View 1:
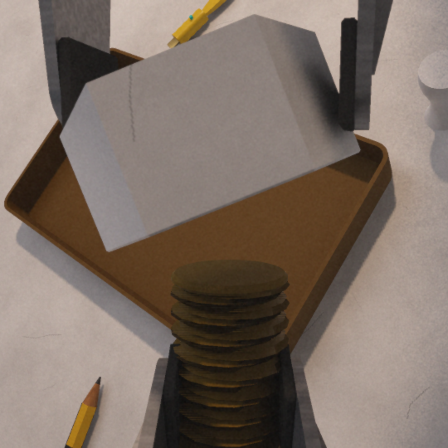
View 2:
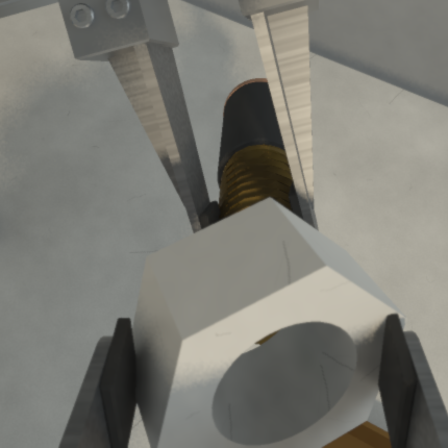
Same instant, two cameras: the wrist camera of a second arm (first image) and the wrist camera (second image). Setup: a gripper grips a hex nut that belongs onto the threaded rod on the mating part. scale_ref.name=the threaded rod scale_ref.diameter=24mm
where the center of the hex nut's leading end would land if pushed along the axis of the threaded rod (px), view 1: (232, 293)
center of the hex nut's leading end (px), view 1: (233, 202)
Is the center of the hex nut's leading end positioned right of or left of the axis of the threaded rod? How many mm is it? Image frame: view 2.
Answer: left, 4.8 mm
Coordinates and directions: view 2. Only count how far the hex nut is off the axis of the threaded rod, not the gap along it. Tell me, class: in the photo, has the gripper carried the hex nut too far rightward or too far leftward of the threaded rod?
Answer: It has carried it too far leftward.
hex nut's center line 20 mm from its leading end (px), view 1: (187, 87)
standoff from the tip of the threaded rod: 15.1 mm
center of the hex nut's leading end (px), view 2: (240, 303)
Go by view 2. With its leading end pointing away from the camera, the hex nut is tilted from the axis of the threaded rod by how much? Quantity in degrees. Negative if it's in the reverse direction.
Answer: 1.1
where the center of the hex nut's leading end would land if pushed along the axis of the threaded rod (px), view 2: (241, 252)
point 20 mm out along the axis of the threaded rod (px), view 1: (229, 169)
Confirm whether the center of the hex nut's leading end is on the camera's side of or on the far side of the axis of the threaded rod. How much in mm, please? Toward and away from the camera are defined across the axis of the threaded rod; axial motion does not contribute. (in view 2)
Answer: camera's side, 14.8 mm
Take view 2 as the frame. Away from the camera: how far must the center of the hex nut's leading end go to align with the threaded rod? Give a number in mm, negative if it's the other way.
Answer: 14.8
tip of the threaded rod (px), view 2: (264, 307)
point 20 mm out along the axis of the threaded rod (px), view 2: (265, 382)
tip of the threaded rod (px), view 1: (229, 271)
